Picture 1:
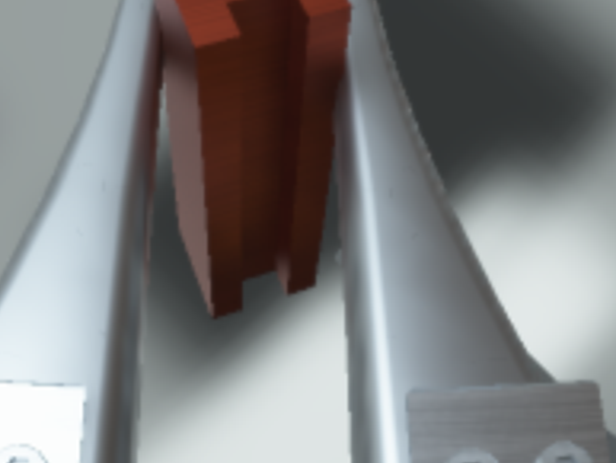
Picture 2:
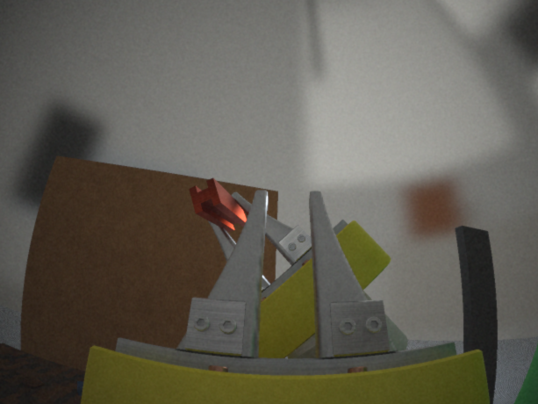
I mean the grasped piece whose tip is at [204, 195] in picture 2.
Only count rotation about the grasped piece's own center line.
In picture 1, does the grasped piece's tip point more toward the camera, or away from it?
away
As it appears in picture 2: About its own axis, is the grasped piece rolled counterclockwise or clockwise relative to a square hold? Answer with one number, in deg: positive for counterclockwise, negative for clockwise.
-19.8
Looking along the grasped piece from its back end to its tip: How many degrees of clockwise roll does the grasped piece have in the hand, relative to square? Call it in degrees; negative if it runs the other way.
-19.8
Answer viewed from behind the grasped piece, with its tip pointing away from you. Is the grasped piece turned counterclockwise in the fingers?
yes
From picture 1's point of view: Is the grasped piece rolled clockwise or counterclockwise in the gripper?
counterclockwise
